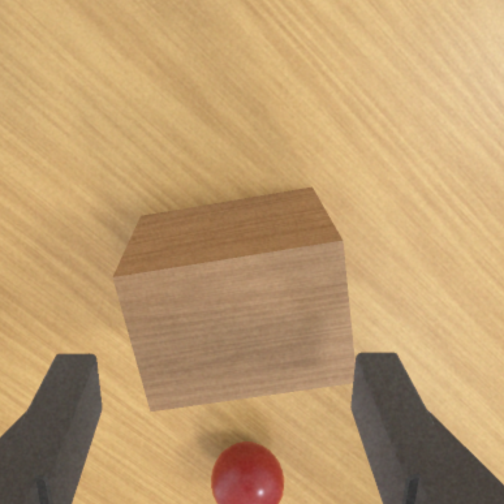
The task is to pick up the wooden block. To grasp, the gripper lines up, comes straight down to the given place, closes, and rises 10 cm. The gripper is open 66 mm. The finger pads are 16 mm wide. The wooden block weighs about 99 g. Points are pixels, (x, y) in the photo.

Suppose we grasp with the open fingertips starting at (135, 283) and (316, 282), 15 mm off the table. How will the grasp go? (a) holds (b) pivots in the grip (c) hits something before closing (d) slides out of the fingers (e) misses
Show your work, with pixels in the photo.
Way in: a finger hits the wooden block at (350, 312).
Answer: c
